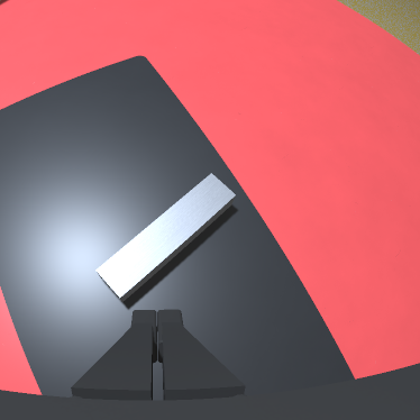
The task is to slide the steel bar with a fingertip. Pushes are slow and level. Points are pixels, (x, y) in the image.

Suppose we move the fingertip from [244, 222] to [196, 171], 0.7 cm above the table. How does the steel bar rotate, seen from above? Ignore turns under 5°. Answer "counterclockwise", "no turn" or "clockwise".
counterclockwise
